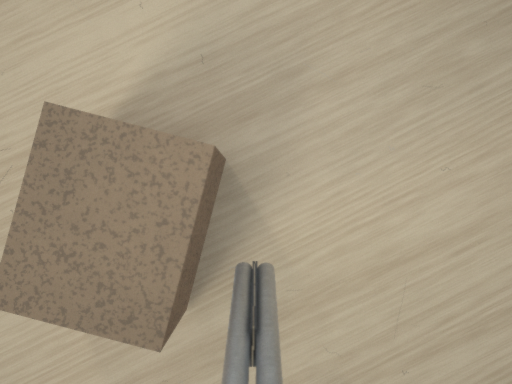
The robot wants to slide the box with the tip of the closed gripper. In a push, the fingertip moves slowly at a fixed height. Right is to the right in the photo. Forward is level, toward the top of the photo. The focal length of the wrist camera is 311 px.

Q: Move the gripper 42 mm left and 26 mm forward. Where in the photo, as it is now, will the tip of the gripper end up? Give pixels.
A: (152, 212)

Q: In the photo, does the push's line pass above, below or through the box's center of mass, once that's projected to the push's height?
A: Above it

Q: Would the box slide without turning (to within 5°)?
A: No.

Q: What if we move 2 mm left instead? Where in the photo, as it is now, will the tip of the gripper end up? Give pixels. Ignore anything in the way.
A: (250, 277)

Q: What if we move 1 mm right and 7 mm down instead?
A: (257, 273)
